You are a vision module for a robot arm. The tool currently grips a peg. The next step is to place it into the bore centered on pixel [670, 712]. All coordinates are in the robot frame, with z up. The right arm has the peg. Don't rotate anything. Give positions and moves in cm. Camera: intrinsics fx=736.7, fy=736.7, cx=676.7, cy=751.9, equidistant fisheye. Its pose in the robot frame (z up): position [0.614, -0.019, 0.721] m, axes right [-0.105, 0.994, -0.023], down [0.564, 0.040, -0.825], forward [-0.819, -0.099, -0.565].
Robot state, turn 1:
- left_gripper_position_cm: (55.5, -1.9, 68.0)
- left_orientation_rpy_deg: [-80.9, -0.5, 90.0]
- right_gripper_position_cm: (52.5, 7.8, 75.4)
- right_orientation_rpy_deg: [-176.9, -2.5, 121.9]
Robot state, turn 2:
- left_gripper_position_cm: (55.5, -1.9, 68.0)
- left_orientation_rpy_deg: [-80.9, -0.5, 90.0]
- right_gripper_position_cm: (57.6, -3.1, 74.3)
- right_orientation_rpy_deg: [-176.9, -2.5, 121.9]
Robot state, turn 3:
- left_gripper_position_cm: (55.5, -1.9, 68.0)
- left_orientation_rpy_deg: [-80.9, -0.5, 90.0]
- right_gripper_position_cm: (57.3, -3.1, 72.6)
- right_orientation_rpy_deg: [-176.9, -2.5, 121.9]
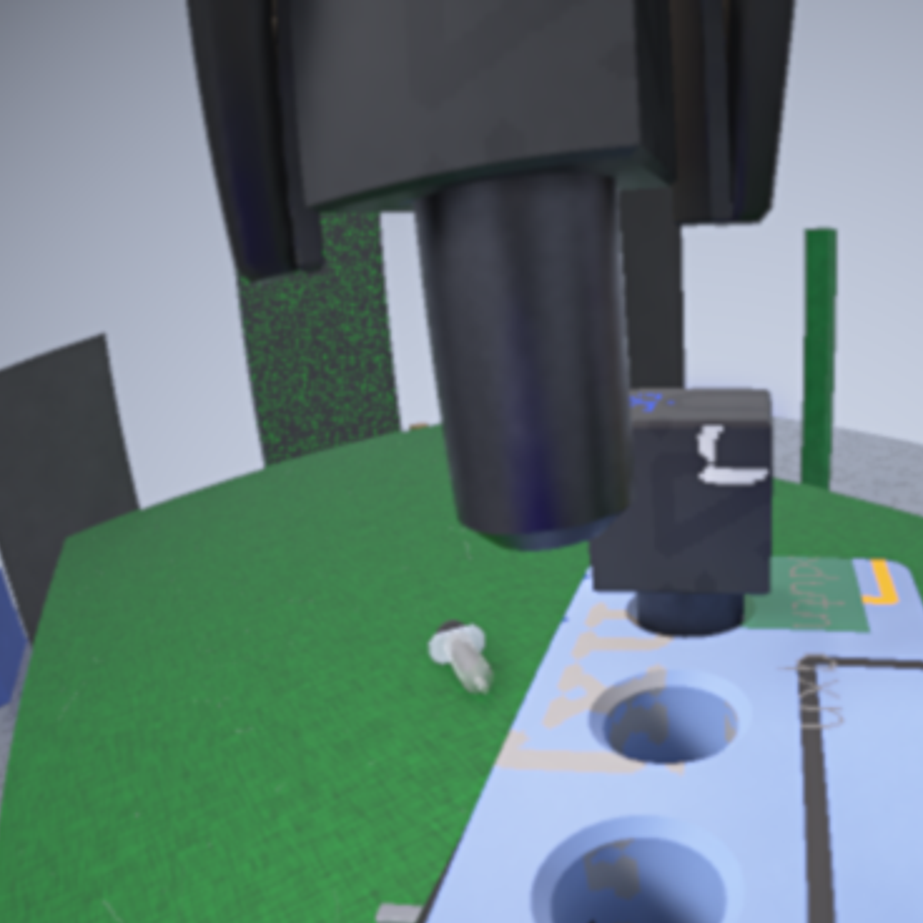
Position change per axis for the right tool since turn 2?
(-0.3, 0.0, -1.7)
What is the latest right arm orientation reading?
[-176.9, -2.5, 121.9]
